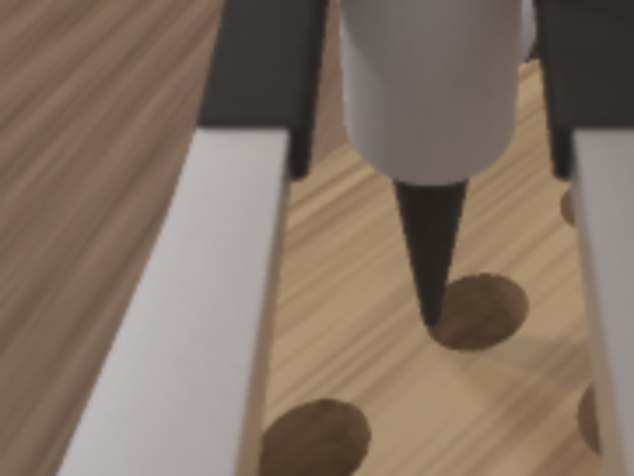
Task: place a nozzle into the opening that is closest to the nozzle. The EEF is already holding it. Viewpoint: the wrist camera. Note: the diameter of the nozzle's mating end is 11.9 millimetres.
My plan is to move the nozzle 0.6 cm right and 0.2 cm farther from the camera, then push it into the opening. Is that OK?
No. Swing the nozzle's rear end 8° left and 19° farther from the camera, pivoting on its tip. Then make that move, and guide it straight in.
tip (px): [430, 318]
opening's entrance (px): [476, 310]
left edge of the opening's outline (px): [424, 324]
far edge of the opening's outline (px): [468, 275]
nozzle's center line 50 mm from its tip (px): [430, 44]
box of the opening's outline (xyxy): [424, 273, 528, 351]
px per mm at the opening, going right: 7.3
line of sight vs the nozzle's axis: 33°
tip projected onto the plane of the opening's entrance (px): [433, 333]
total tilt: 20°
